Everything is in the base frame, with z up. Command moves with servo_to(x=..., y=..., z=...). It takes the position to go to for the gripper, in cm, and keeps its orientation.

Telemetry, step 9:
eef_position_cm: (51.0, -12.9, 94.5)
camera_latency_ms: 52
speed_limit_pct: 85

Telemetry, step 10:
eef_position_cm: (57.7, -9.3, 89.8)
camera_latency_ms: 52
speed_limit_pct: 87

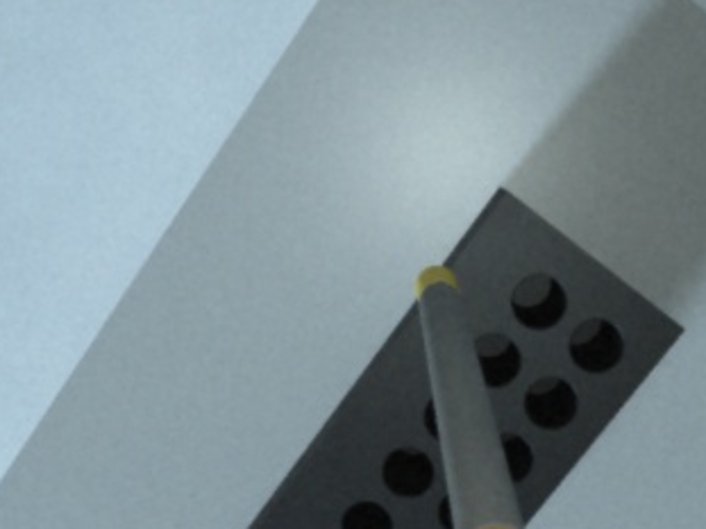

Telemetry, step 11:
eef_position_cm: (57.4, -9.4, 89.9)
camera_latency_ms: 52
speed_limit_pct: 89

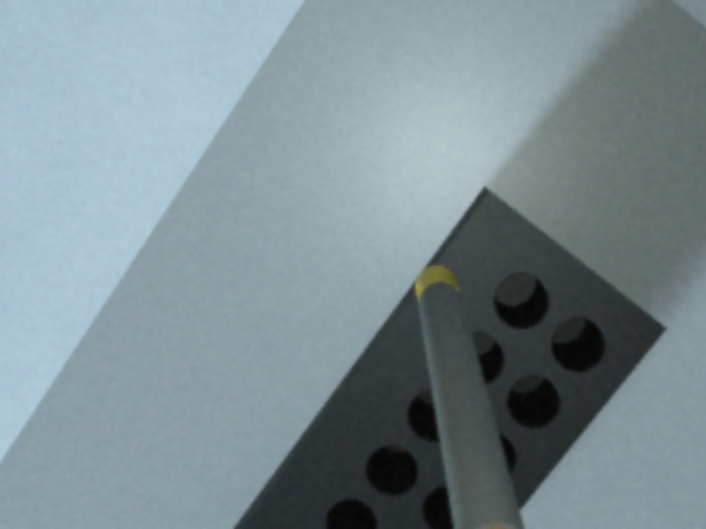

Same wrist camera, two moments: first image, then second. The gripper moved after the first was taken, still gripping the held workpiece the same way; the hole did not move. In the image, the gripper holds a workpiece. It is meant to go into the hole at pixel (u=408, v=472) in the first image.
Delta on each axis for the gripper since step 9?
(6.4, 3.5, -4.6)
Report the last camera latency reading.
52 ms
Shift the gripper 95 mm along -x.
servo_to(x=47.9, y=-9.4, z=89.9)
